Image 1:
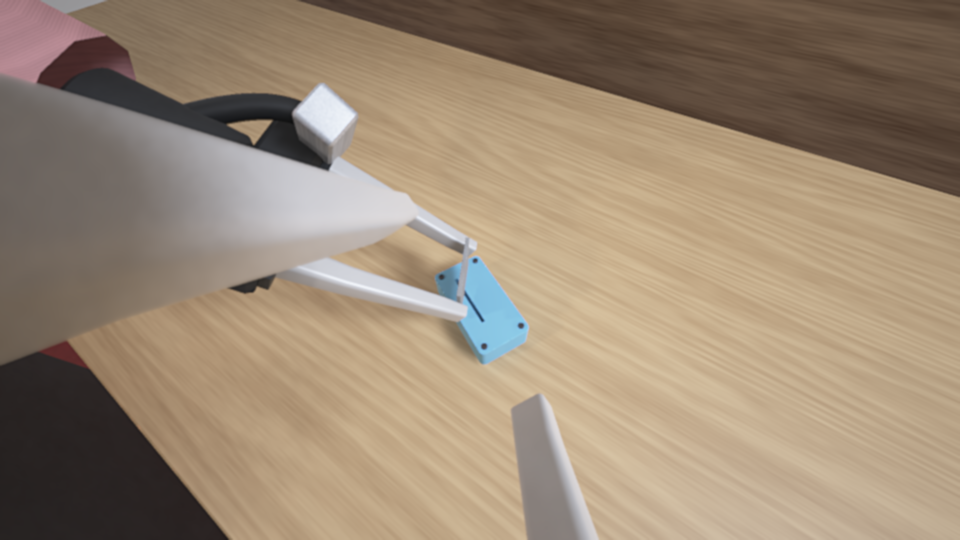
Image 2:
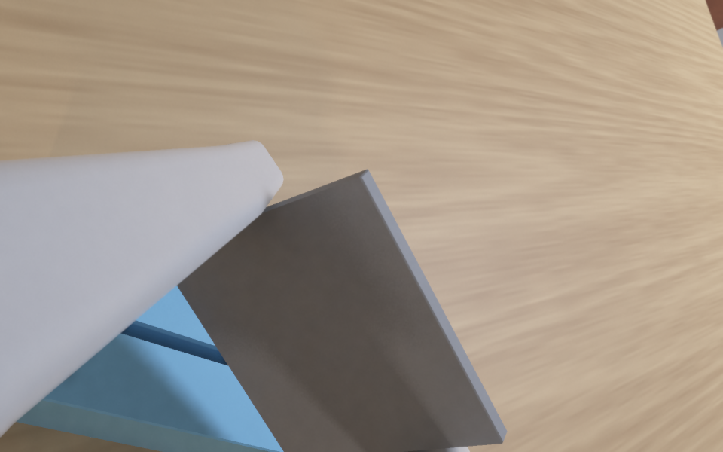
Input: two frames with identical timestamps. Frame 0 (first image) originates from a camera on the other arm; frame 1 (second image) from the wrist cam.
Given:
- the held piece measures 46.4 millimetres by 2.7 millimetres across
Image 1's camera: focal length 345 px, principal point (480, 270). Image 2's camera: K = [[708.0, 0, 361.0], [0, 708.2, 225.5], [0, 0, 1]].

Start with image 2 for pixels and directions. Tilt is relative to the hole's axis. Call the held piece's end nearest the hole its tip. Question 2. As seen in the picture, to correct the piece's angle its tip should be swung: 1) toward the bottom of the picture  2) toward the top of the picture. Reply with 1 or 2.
1

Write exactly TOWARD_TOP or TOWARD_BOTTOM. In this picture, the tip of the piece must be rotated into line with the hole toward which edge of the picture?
TOWARD_BOTTOM

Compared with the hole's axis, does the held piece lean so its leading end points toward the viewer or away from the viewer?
toward

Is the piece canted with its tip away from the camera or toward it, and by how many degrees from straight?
Tip toward the camera, 7°

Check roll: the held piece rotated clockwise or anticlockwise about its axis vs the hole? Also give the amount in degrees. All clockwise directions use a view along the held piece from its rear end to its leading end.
clockwise, 36°

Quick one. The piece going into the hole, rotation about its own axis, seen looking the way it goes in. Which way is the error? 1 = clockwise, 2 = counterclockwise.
1

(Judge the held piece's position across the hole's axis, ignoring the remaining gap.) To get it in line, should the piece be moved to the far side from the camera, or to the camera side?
To the far side from the camera, 5.2 mm.
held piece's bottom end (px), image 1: (462, 291)
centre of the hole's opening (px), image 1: (469, 299)
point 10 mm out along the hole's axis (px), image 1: (468, 293)
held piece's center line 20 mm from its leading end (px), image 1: (463, 280)
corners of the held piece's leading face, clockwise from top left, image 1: (465, 266), (468, 266), (460, 319), (457, 318)
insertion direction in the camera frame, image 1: [0.03, 0.56, 0.83]
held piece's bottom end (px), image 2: (229, 357)
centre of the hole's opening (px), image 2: (226, 357)
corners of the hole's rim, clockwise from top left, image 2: (115, 314), (318, 378), (317, 392), (111, 330)
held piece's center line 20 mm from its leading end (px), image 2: (311, 339)
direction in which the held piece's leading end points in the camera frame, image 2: [-0.78, 0.25, 0.57]
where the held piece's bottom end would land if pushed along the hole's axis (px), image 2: (203, 365)
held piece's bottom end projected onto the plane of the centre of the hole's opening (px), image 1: (463, 296)
